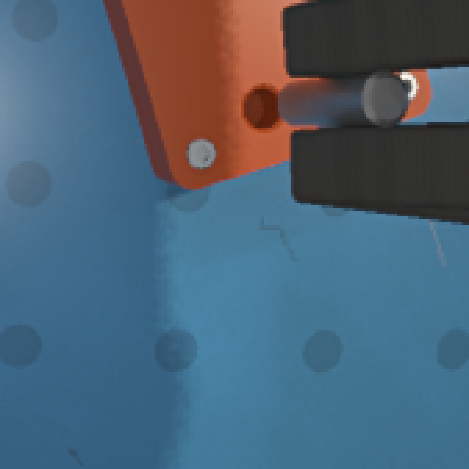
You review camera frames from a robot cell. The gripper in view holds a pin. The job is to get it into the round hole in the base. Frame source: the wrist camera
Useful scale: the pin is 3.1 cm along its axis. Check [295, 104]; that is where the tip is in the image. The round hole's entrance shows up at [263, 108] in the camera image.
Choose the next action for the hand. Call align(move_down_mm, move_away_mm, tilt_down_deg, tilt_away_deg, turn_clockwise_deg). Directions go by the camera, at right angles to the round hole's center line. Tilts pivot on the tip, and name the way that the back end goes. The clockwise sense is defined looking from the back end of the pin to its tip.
align(0.6, 1.8, 1, -1, 0)

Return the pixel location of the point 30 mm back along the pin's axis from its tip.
[383, 98]

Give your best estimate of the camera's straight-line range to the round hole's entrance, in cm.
17.3 cm

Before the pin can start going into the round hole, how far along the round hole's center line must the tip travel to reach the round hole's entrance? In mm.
20.6 mm

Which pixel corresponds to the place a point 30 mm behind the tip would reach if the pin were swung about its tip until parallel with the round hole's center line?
[380, 102]

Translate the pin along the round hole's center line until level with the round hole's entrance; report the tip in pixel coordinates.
[253, 104]
